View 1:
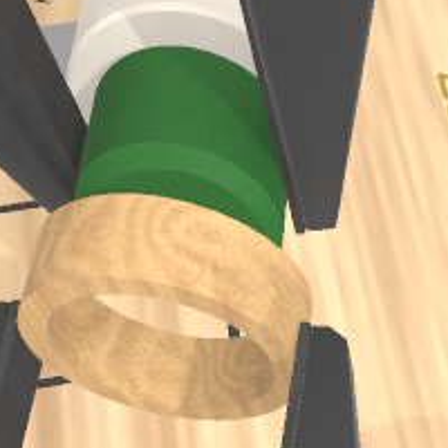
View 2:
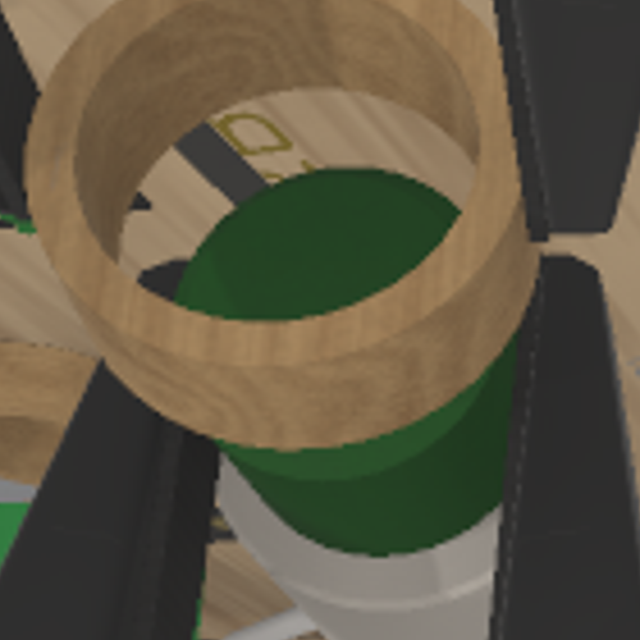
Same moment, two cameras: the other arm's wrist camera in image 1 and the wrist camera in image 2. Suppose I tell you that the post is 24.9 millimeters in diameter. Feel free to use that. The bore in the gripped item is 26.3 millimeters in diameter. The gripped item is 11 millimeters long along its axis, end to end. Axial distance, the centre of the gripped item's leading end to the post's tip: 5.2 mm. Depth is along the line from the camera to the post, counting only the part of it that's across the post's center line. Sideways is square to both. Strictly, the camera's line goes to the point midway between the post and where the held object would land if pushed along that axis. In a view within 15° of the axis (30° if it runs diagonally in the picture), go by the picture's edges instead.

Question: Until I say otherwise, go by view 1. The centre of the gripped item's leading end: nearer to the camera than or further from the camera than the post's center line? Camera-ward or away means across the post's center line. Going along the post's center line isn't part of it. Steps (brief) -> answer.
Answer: View 1: leading end at (179, 281), post at (179, 235)
View 2: leading end at (308, 245), post at (327, 307)
Let g be the gap along the axis, d the offset away from view 1's camera, and s the offset to the right in view 1
s ≈ 0.7 mm
In view 1 it looks 5.2 mm out along the axis: 0.75 g + 0.66 d = 5.2
In view 2 it looks 1.1 mm across the axis (right is positive): 0.79 d - 0.62 s = 1.1
Solving: g = 5.2 mm, d = 1.9 mm
Answer: further
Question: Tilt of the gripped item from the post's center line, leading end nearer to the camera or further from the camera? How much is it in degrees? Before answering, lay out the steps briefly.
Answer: If it were straight, the gripped item would be seen about 51° from end-on
It's seen about 59° from end-on
Its tail end leans 59 - 51 = 8° further from the camera, so its leading end points nearer to the camera
Answer: nearer, 8°
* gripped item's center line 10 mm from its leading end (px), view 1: (164, 353)
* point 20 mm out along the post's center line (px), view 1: (159, 371)
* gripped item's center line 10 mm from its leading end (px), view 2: (278, 152)
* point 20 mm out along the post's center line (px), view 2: (236, 157)
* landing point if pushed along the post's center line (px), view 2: (329, 280)
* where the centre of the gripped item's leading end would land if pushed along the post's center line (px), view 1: (183, 248)
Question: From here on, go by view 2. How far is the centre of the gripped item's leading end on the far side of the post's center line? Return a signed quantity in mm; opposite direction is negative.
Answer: 1.8
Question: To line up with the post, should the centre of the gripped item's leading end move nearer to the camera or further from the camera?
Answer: nearer
